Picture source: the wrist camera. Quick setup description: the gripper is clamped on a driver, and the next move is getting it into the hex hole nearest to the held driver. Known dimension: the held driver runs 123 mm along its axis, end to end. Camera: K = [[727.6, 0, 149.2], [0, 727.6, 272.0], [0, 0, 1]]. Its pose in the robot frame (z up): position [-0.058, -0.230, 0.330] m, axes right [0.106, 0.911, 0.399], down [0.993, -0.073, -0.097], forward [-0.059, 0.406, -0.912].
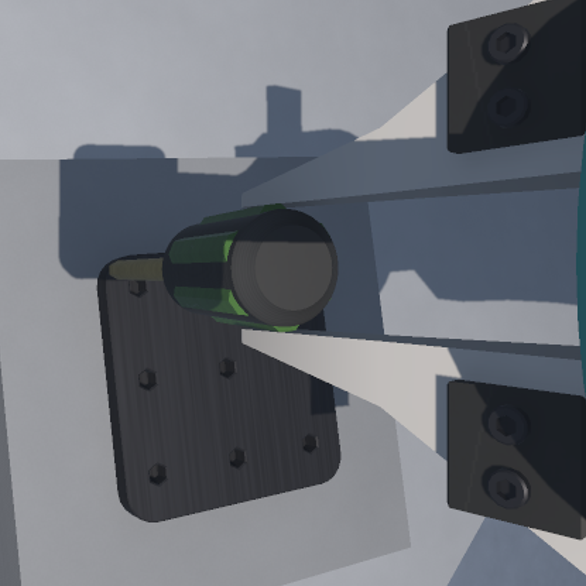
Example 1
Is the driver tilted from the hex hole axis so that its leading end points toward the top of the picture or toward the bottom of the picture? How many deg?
4 degrees up
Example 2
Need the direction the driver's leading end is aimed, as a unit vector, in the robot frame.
[-0.09, 0.13, -0.99]
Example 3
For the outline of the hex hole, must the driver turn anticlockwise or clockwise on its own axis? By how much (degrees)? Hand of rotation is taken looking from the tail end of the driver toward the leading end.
5 degrees anticlockwise
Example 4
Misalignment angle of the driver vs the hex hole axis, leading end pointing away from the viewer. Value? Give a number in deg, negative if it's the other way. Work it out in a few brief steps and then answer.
If it were straight, the driver would be seen about 22° from end-on
It's seen about 14° from end-on
Its tail end leans 22 - 14 = 8° toward the viewer, so its leading end points away from the viewer
=> 8
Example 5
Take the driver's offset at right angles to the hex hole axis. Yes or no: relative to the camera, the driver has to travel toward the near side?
No
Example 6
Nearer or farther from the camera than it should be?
nearer
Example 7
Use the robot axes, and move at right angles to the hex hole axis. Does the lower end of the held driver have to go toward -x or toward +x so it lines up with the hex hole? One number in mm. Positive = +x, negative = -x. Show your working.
Move toward the bottom of the picture ≈ 6.9 mm, along [0.99, 0.14, 0.00]
Move away from the viewer ≈ 7.6 mm, along [-0.14, 0.99, 0.00]
x: 6.9 × 0.99 + 7.6 × -0.14 = 5.8 mm
=> 5.8
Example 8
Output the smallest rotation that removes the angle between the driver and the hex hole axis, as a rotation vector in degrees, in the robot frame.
[-7, -5, 0]
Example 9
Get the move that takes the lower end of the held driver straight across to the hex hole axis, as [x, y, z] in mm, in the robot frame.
[5.8, 8.6, 0.0]
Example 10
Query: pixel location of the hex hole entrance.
(138, 286)
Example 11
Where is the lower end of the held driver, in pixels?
(117, 270)
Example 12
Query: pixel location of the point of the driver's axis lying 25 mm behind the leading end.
(137, 269)
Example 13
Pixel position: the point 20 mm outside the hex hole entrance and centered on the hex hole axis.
(163, 281)
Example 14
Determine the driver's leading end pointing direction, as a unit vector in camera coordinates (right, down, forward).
[-0.28, 0.00, 0.96]
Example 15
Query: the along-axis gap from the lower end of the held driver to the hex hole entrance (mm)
3.6
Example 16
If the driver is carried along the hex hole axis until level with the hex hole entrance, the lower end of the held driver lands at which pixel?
(113, 271)
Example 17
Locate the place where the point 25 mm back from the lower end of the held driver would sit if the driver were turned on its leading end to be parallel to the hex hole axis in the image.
(147, 261)
